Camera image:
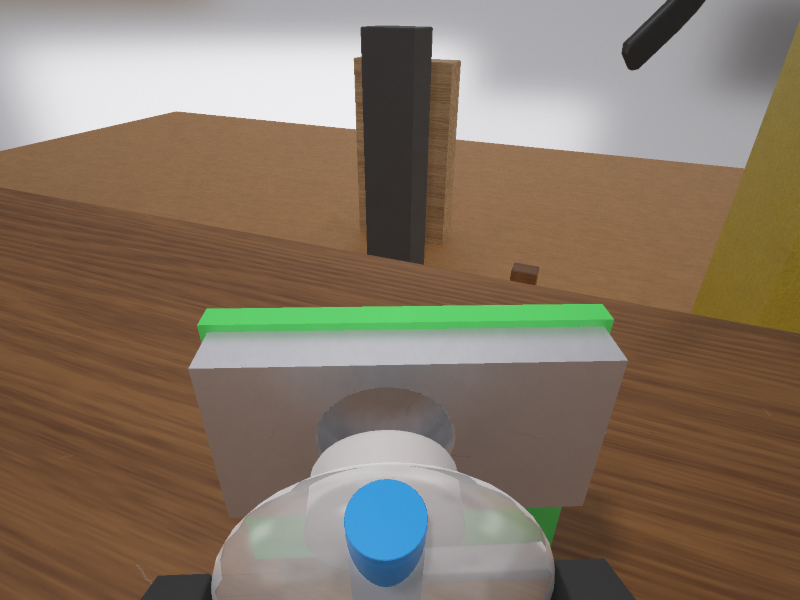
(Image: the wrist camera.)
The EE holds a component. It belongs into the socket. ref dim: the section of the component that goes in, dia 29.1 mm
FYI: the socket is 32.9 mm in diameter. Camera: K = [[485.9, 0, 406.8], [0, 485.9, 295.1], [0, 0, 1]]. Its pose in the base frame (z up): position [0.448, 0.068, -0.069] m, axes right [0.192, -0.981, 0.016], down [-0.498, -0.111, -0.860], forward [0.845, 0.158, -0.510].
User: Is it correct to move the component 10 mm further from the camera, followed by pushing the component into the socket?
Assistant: Not yet. Tilt the component's back end 7° nearer to the camera, pivoting on its leading end. Then make that move, and slide it straight in.
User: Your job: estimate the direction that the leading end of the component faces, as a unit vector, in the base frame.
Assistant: [0.96, 0.25, 0.12]
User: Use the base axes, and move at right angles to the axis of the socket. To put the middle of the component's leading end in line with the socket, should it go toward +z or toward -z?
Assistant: -z
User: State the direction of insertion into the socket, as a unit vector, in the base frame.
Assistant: [0.97, 0.24, 0.00]
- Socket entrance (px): (385, 440)
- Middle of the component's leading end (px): (384, 472)
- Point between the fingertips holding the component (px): (386, 589)
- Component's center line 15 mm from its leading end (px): (385, 548)
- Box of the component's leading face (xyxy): [315, 430, 452, 508]
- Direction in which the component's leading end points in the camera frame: [-0.05, -0.61, 0.79]
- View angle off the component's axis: 58°
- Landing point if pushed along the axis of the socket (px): (383, 410)
